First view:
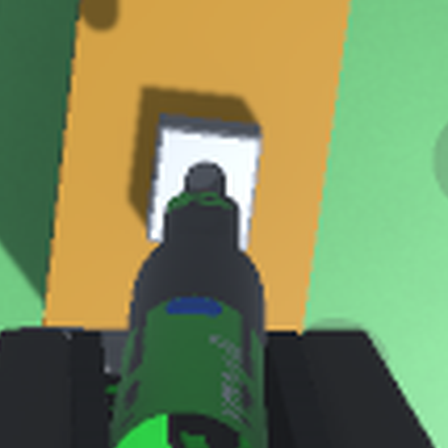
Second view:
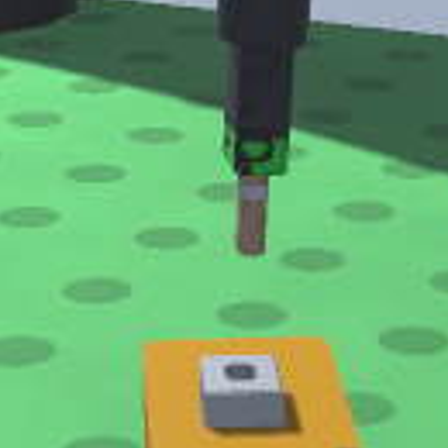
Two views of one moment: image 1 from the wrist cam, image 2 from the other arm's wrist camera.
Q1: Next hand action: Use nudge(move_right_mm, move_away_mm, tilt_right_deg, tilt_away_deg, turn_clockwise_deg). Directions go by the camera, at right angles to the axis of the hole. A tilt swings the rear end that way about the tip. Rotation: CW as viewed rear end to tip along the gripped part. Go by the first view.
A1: nudge(0.3, 2.5, 3, 2, 6)
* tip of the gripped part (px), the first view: (204, 217)
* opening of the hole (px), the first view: (204, 190)
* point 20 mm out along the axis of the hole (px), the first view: (211, 250)
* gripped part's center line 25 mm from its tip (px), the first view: (198, 295)
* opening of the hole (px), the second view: (240, 372)
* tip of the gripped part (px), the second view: (249, 249)
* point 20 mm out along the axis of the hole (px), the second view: (240, 226)
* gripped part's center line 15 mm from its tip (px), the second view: (256, 133)
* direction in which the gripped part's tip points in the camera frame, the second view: [-0.09, 0.89, 0.46]
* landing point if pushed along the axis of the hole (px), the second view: (249, 379)
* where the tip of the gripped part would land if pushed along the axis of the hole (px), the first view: (197, 166)
